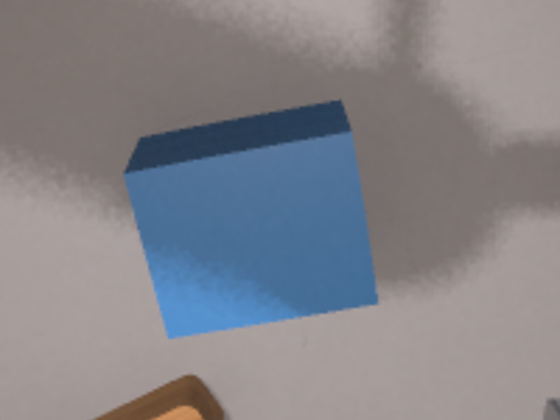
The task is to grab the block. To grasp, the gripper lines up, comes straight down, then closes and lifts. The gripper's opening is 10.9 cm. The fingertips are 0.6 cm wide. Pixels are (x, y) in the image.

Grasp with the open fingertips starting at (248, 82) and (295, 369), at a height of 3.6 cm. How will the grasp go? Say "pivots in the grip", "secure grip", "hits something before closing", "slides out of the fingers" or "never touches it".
secure grip
